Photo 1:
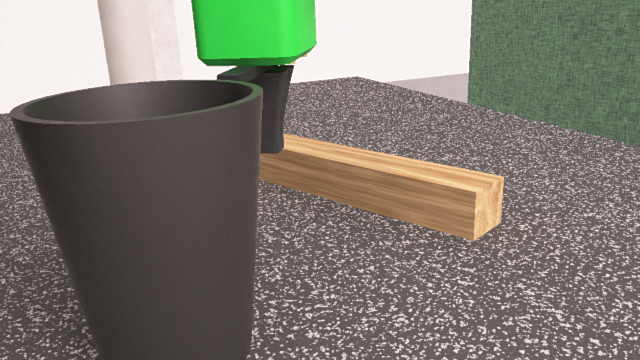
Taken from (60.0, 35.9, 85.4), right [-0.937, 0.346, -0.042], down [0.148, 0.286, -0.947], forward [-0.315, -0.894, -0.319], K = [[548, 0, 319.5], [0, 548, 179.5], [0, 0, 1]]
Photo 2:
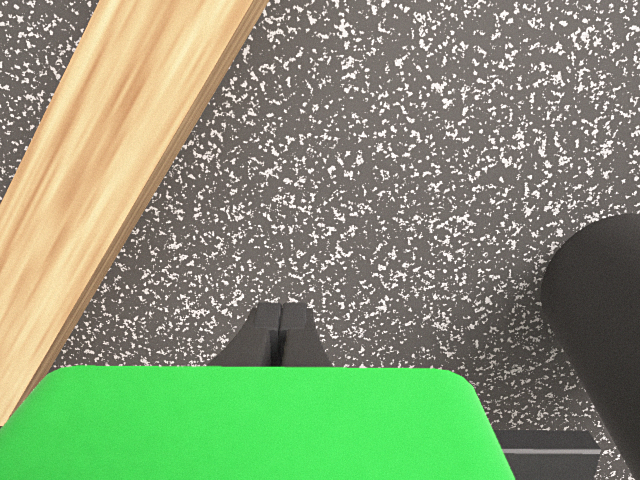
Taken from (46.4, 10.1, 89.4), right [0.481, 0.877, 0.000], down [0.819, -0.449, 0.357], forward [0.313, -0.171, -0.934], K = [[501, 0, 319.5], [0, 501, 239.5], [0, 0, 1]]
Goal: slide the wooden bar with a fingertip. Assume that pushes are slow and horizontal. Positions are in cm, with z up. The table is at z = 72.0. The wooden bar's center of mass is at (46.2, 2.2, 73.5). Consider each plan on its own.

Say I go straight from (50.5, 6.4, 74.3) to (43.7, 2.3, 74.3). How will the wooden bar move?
It slides, and turns counterclockwise by about 25° (seen from above).

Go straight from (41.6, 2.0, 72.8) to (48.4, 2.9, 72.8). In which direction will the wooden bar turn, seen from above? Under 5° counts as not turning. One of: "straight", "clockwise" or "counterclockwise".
clockwise

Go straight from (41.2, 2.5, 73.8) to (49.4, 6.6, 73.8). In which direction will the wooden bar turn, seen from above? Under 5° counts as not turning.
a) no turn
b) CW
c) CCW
b

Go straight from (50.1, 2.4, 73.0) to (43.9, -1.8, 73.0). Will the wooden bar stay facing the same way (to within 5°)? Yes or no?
No

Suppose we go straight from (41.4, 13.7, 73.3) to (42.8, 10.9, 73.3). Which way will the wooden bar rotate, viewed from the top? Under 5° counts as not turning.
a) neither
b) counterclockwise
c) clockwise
a

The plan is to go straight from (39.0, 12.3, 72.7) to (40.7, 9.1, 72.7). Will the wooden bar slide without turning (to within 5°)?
Yes.

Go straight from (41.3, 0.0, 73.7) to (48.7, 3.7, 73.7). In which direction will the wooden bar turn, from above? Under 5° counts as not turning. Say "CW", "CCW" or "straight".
CW

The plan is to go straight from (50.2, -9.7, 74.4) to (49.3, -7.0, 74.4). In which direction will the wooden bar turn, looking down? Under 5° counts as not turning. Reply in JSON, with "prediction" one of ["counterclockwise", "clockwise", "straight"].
{"prediction": "straight"}

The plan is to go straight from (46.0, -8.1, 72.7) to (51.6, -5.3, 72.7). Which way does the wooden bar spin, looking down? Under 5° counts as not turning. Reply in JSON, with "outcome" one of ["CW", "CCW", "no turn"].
{"outcome": "CCW"}

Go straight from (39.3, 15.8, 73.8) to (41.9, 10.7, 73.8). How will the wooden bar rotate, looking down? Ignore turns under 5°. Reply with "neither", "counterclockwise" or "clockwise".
neither
